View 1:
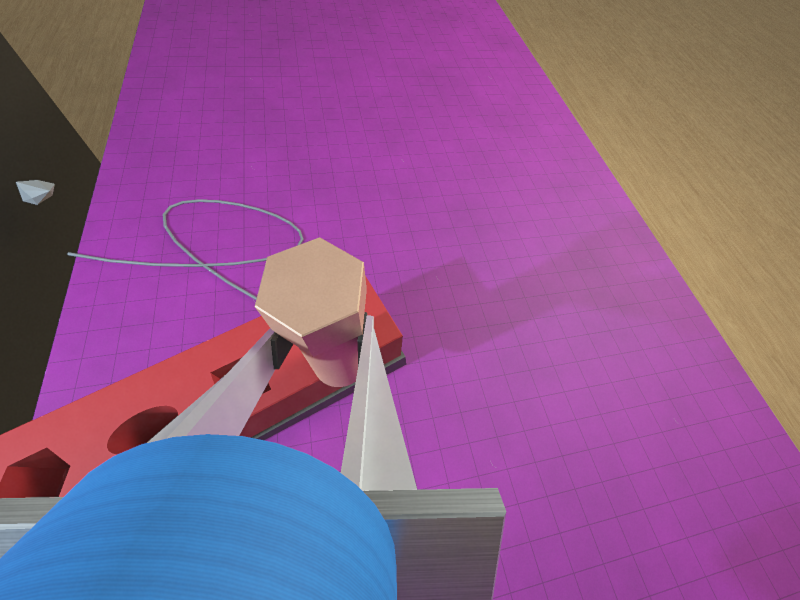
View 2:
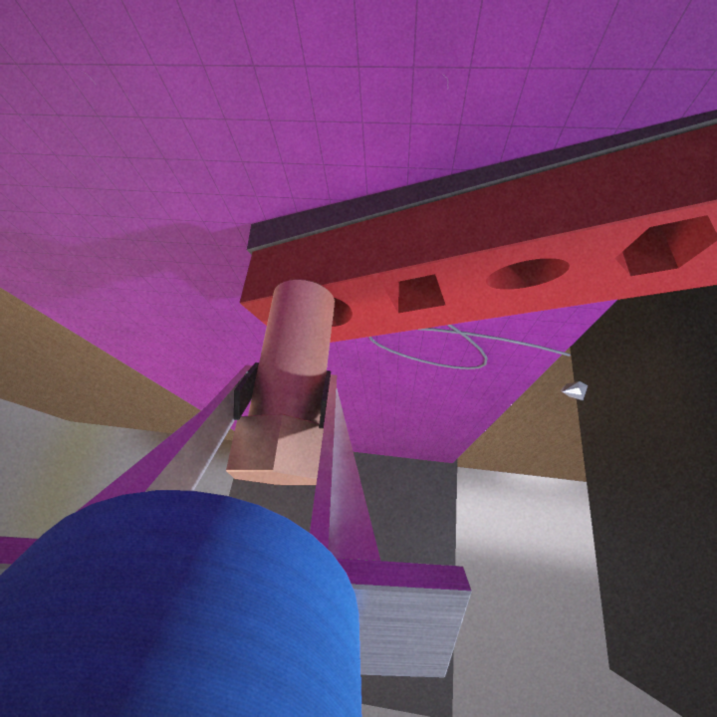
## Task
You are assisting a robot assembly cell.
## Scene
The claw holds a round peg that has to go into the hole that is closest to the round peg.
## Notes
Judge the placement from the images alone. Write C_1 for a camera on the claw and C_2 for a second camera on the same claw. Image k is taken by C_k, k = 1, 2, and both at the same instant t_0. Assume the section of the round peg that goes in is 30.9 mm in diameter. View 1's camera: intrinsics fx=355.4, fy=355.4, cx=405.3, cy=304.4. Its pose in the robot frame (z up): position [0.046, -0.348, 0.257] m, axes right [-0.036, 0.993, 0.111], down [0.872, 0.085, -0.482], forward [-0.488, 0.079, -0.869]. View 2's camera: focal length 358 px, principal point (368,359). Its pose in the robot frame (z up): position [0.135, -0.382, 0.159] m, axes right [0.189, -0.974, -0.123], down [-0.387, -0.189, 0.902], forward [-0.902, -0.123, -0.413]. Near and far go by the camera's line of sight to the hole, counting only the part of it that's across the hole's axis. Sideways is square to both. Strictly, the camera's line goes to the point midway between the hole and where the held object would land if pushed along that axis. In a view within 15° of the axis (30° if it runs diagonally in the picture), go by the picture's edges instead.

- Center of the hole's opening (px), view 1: (325,338)
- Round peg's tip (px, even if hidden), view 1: (340,361)
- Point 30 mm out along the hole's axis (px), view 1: (316,317)
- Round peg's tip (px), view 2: (304,296)
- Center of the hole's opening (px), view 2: (324,312)
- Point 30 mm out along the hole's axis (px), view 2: (318,360)
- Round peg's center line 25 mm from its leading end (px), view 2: (298,338)
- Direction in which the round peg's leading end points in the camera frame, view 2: [0.05, -0.90, 0.44]
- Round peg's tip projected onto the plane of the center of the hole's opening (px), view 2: (305,294)
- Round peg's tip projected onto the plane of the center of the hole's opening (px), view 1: (341,362)
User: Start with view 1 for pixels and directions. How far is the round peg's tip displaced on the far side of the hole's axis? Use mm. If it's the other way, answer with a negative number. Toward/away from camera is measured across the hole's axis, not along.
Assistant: -17.7
